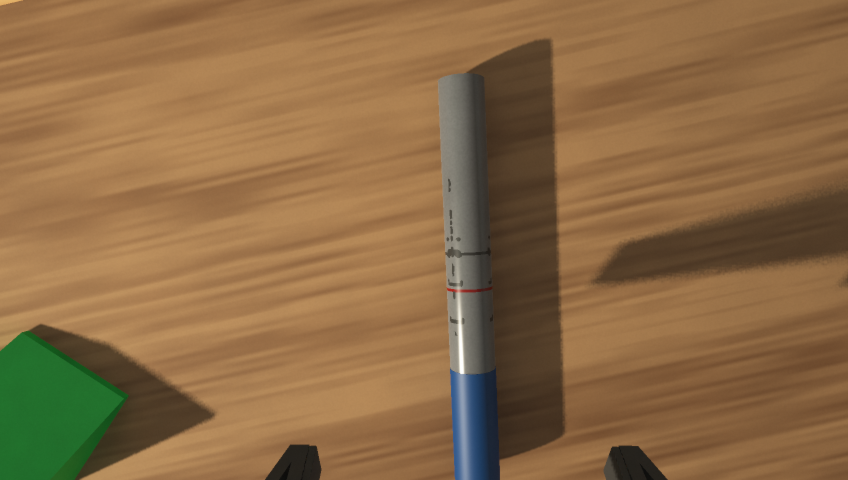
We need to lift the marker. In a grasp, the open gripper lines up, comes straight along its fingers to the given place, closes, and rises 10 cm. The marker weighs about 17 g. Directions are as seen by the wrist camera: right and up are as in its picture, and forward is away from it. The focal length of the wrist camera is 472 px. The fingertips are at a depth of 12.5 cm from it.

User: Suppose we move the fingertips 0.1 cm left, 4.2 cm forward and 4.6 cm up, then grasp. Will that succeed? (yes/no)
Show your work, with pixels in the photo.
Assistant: Open fingertips: [342, 272] and [557, 273]
Their height above the table: 0.7 cm
Way in: clear.
The fingers overlap it by 1.3 cm from their tips.
Width at the pads: 1.5 cm
Once gripped, the pads press on it head-on.
Weight: about 17 g
Center of mass: [469, 283]
The pads can hold that.
Answer: yes

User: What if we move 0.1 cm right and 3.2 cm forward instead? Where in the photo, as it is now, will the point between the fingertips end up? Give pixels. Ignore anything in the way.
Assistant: [458, 412]

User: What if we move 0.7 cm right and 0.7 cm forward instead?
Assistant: [484, 445]

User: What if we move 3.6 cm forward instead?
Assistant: [454, 409]
